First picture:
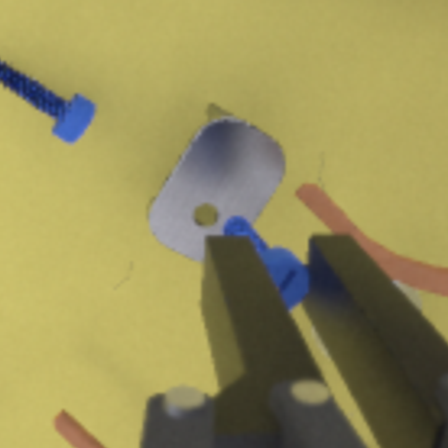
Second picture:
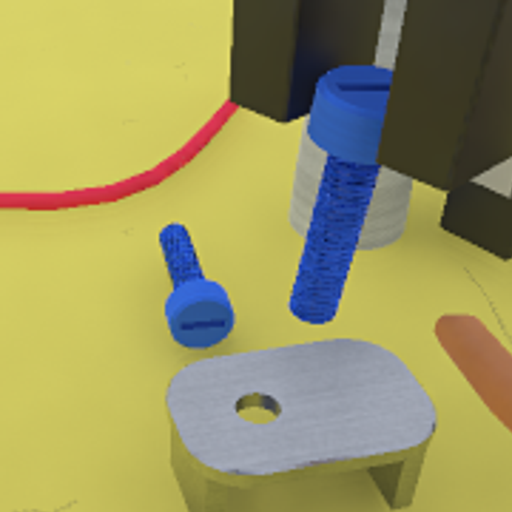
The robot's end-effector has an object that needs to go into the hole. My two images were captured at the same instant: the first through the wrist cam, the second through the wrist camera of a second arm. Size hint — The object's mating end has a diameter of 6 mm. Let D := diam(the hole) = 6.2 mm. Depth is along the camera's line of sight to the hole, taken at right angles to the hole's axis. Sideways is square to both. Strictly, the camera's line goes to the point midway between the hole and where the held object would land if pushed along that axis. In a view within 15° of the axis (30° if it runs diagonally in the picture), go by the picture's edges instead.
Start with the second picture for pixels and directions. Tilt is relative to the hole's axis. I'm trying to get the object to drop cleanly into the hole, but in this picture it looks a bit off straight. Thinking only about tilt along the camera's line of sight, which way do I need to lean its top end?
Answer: Away from the camera
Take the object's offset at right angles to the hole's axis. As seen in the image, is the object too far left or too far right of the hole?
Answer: Too far right
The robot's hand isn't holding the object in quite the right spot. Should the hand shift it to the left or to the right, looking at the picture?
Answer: It should shift it to the left.
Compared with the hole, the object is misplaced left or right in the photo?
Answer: Right
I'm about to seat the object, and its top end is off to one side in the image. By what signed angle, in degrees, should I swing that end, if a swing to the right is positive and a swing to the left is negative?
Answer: -5.6°
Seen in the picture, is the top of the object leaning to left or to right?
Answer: right
